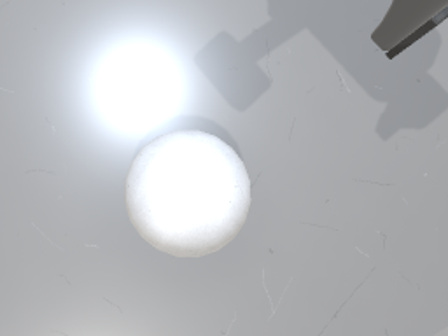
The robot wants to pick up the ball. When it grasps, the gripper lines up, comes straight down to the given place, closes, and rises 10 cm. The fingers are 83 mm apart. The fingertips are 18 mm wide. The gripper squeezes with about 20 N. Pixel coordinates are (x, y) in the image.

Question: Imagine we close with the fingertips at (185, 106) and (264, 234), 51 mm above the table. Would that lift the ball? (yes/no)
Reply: no
